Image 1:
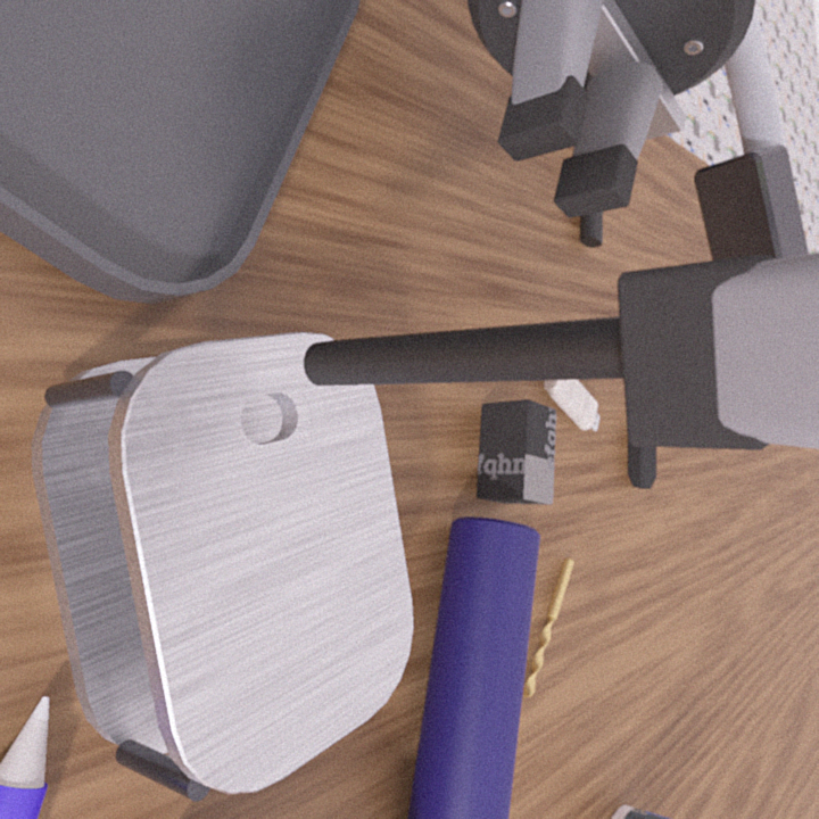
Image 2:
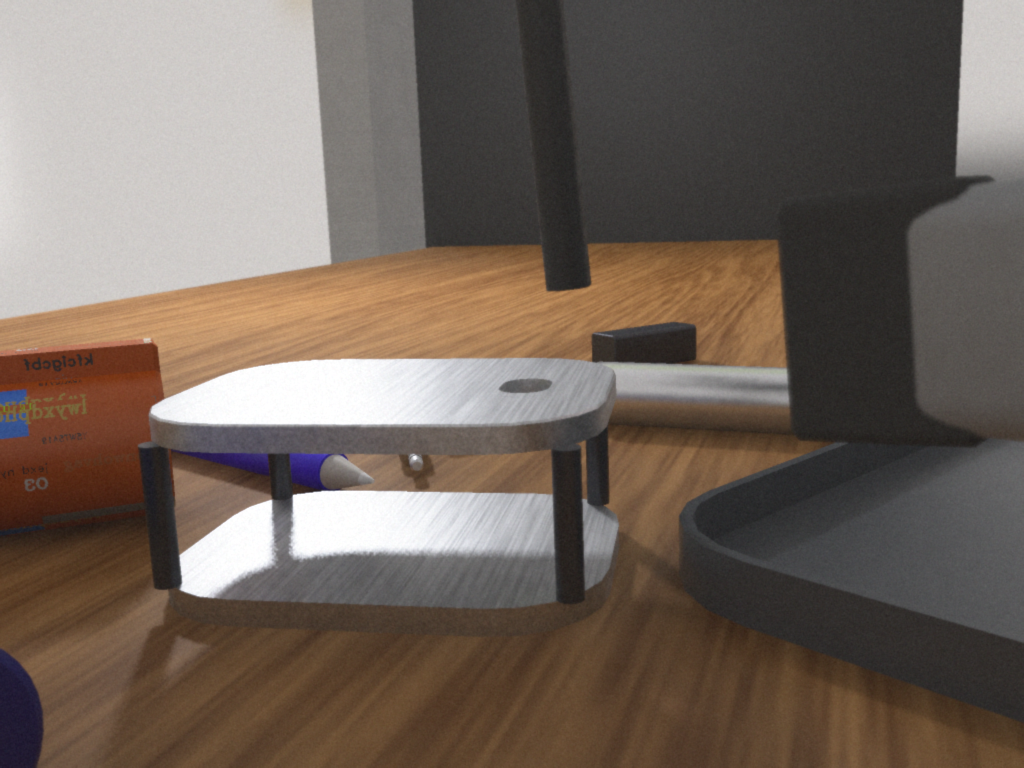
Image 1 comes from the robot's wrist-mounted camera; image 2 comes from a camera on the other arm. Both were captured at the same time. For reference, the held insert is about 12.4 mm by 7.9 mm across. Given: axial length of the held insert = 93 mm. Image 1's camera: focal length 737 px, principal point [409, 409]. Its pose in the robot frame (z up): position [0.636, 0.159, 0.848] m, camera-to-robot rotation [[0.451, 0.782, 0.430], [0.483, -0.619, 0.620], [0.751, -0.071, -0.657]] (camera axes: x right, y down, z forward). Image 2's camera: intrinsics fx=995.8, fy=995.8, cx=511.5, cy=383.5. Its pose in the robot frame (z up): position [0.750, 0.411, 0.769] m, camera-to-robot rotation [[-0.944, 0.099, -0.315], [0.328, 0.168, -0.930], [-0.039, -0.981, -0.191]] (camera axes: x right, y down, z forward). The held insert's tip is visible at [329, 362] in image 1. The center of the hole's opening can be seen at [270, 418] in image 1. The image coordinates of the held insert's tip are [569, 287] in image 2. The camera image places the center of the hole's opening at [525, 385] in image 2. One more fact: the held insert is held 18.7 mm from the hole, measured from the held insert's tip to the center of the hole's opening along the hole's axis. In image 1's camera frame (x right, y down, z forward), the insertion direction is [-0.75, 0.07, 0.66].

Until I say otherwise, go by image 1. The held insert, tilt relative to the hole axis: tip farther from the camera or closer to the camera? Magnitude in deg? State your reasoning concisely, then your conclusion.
If it were straight, the held insert would be seen about 43° from end-on
It's seen about 43° from end-on
Its back end leans 43 - 43 = 0°
So: 0°
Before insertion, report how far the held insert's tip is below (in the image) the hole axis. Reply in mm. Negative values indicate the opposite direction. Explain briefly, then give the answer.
Tip at [329, 362], hole at [270, 418]
Gap along the axis ≈ 18.7 mm
Pushed straight in, it lands at [264, 373]
Its miss has a component of 45.2 px up in the image
Scale that way ≈ 5.06 px/mm
Offset = 45.2 / 5.06 = 8.9 mm
So: -8.9
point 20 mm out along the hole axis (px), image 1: [340, 411]
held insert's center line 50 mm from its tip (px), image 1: [581, 349]
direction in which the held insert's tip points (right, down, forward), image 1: [-0.76, 0.00, 0.65]
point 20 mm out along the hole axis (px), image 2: [522, 281]
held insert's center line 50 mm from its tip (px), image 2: [539, 6]
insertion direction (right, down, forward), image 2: [0.04, 0.98, 0.19]
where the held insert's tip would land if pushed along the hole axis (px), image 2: [571, 385]
